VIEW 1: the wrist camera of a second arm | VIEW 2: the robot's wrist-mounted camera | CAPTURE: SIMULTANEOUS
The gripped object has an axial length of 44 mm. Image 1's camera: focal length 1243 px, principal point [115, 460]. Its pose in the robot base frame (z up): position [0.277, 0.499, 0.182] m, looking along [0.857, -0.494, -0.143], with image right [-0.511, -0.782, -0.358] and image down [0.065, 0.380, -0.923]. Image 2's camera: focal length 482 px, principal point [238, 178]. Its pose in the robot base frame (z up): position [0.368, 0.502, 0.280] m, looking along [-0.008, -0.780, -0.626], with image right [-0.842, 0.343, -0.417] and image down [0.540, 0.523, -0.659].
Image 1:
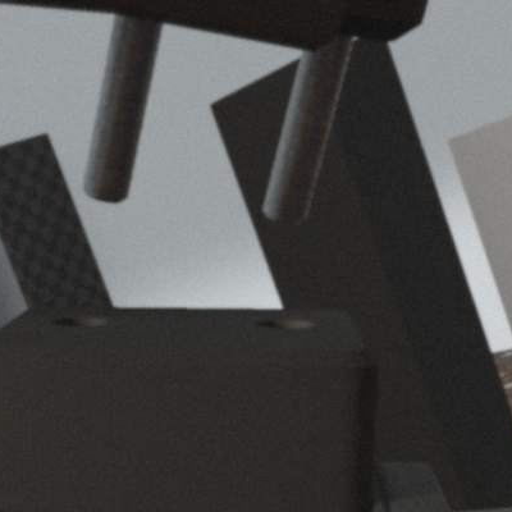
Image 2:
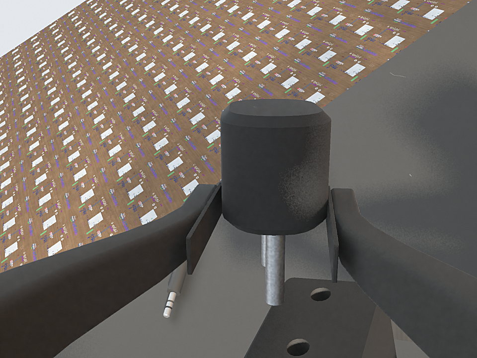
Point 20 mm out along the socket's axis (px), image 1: [182, 96]
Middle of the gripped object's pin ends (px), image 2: [271, 282]

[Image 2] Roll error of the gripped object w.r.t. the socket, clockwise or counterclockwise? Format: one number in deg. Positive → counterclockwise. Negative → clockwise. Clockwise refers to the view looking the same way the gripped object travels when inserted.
26

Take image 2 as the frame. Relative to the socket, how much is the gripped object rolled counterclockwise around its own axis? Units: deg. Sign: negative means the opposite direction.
26
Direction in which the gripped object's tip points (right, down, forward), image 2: [0.01, 0.96, 0.28]
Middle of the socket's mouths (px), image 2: [310, 319]
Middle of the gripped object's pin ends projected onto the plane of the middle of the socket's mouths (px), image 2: [280, 313]

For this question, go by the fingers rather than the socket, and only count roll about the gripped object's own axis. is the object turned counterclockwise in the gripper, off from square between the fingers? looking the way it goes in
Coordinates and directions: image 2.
yes

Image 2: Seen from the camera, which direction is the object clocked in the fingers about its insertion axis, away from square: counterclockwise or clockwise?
counterclockwise

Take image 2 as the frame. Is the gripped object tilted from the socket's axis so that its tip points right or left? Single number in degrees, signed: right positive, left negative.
-14
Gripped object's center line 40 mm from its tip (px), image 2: [273, 123]
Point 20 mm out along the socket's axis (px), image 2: [293, 252]

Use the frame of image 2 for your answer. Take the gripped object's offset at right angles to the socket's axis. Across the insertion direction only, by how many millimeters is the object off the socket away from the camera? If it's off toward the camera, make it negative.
+4.8 mm

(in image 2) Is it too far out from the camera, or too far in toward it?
Too far out from the camera, 4.8 mm.
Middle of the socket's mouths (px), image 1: [180, 323]

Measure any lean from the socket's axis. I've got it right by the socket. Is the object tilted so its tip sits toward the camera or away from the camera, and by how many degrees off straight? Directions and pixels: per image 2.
Tip toward the camera, 7°

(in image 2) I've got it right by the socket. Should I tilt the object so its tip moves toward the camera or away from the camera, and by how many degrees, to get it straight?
Tip away from the camera, 7°
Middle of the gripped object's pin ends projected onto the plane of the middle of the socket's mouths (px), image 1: [195, 311]
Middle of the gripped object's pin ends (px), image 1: [196, 209]
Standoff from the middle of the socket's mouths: 9.9 mm

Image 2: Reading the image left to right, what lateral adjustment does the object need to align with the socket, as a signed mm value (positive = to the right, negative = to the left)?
+6.9 mm
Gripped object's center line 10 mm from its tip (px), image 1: [219, 104]

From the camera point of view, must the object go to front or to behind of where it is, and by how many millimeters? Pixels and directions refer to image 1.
To front, 8.3 mm

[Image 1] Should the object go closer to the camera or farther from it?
Closer
